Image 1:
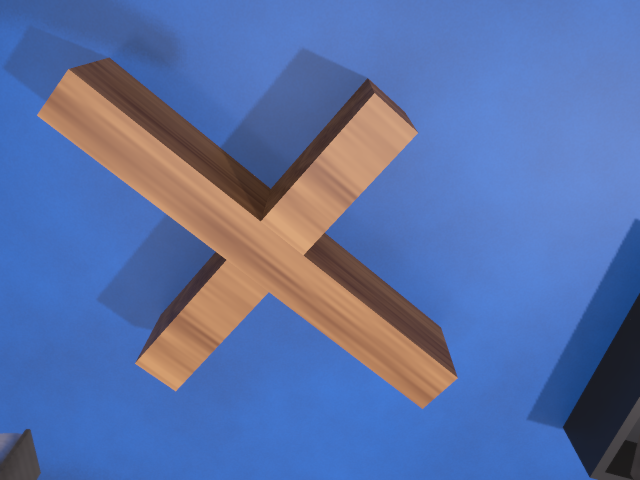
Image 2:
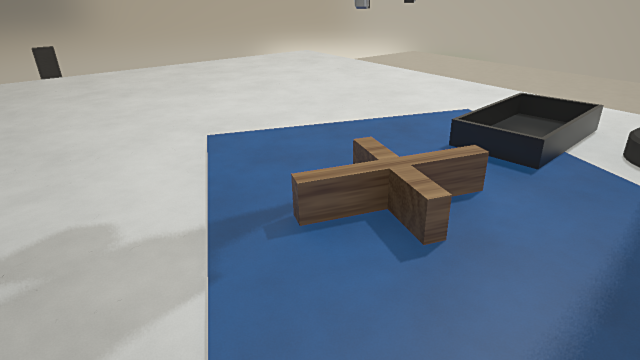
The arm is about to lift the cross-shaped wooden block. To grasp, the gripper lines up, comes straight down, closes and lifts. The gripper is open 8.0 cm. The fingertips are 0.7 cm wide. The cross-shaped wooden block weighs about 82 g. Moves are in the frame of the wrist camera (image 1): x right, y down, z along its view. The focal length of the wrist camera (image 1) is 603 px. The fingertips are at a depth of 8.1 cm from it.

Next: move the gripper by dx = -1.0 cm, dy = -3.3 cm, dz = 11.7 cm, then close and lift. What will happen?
It's held firmly, and lifts cleanly.
